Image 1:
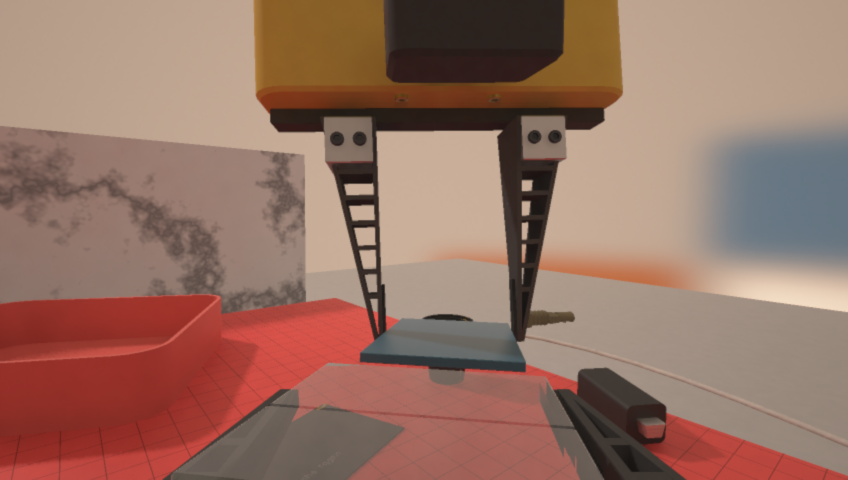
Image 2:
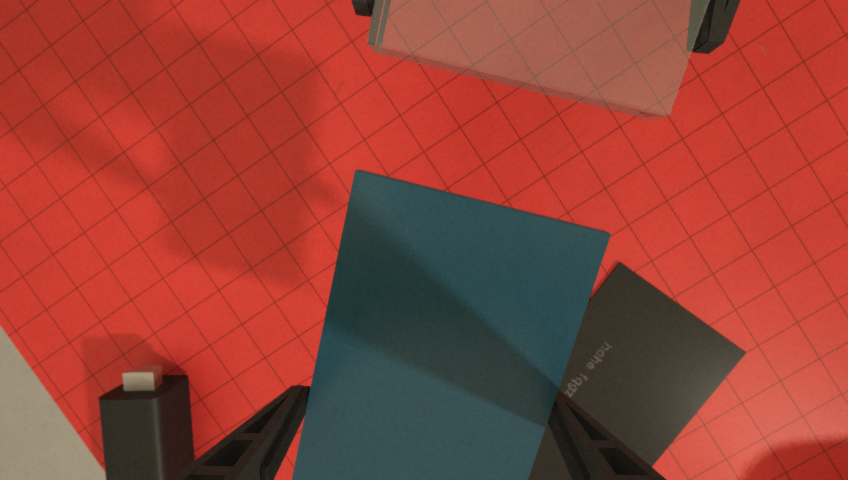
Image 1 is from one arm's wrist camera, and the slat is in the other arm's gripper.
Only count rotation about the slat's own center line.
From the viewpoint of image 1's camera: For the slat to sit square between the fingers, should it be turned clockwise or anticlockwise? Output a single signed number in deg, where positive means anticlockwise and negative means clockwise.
4
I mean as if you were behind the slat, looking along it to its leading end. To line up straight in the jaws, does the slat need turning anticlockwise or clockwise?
Clockwise
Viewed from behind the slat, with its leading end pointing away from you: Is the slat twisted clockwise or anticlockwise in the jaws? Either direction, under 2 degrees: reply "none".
Anticlockwise
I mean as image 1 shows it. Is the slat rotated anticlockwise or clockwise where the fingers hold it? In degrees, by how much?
Clockwise, 4 degrees
